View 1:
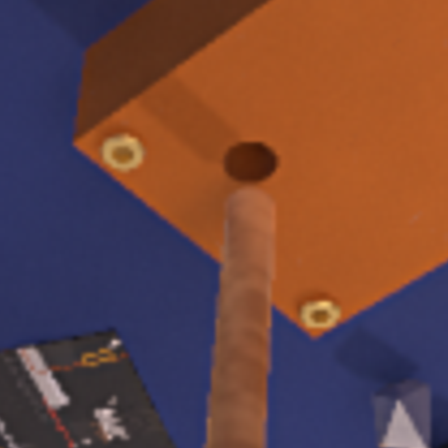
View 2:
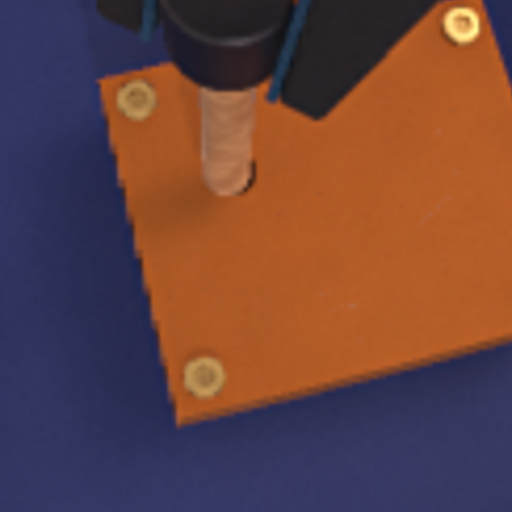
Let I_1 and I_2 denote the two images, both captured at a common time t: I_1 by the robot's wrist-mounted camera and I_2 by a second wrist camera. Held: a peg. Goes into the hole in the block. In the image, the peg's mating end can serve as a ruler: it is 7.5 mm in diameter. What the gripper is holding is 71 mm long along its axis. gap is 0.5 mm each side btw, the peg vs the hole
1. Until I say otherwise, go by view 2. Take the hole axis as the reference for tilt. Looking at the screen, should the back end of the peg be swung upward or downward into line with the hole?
downward

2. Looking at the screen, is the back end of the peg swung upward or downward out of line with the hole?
upward

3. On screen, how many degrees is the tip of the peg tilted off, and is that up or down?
3°, down

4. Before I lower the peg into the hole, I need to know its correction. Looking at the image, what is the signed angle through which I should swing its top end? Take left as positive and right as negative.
-2°

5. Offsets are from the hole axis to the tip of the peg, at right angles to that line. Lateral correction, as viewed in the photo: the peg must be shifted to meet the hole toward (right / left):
Right

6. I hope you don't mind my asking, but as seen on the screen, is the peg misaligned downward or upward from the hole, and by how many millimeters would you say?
Downward, 2.3 mm
